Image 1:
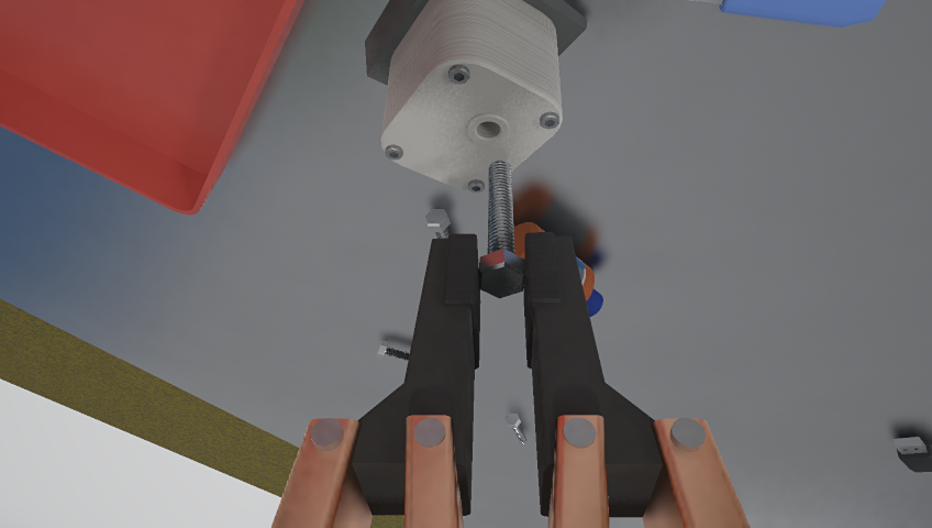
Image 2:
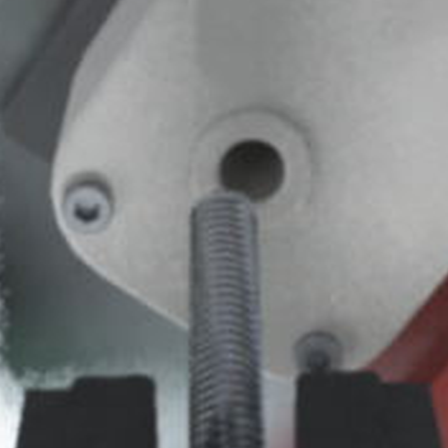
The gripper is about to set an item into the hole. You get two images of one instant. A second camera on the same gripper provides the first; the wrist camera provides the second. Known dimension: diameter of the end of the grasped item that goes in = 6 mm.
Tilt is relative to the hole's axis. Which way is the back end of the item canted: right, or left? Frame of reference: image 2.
It's canted left.

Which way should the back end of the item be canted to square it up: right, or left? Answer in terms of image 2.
It should be canted right.

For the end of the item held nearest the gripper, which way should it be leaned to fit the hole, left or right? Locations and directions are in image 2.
right

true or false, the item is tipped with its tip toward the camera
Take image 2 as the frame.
true

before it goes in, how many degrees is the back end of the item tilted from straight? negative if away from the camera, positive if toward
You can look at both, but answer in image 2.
-16.7°

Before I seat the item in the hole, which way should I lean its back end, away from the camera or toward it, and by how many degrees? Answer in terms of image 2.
Toward the camera, by 16.7 degrees.

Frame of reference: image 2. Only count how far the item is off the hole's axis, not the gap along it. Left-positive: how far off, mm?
2.9 mm

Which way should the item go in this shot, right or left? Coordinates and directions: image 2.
It should go right.

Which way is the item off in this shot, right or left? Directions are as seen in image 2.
It's off to the left.
